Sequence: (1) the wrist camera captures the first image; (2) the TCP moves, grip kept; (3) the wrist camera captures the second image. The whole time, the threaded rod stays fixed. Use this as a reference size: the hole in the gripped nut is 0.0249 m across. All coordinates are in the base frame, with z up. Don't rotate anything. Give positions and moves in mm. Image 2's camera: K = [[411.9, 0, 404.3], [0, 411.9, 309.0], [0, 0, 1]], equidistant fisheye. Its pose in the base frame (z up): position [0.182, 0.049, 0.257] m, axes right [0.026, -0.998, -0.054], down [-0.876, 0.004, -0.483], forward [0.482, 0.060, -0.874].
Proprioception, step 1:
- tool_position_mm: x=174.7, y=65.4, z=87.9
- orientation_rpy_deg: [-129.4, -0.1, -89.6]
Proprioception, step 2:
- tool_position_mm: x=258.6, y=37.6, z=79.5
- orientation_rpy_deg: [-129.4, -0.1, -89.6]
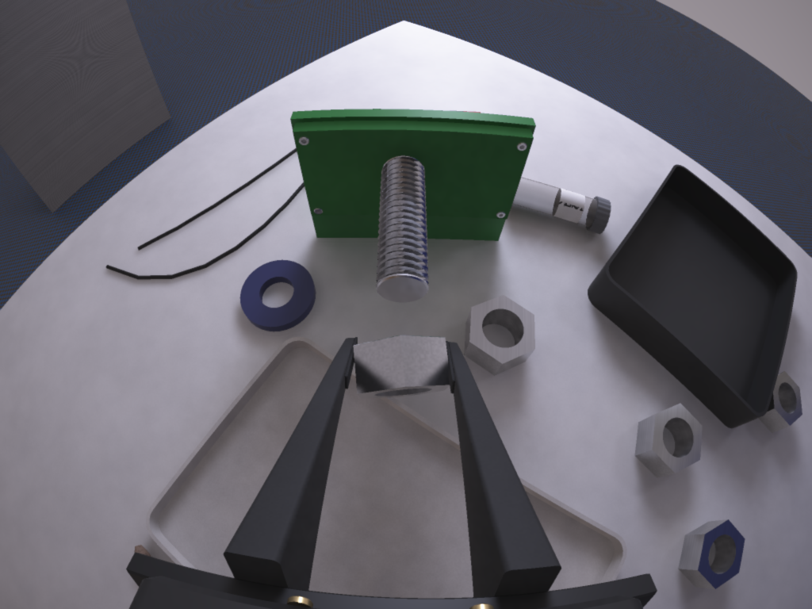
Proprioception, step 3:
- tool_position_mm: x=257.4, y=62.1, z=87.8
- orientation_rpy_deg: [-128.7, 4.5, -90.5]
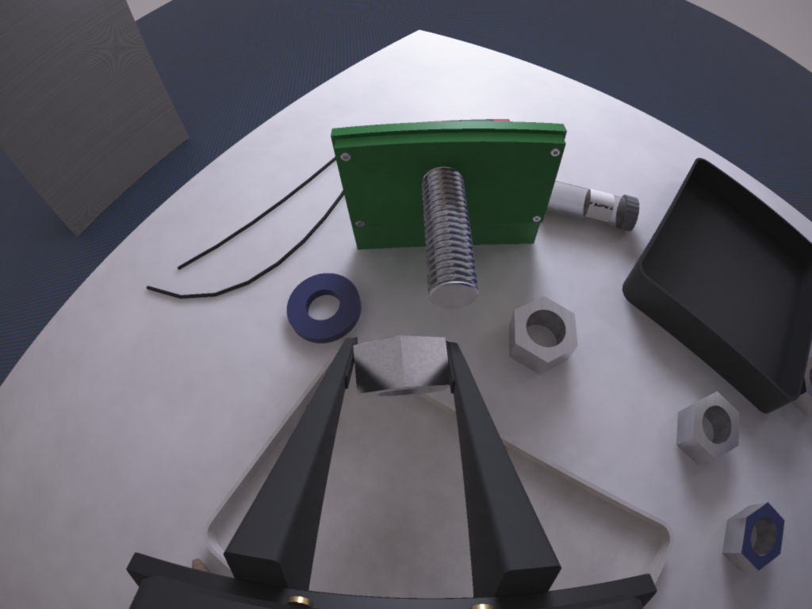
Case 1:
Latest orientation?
[-128.7, 4.5, -90.5]

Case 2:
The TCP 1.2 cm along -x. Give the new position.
x=245.4, y=62.1, z=87.8
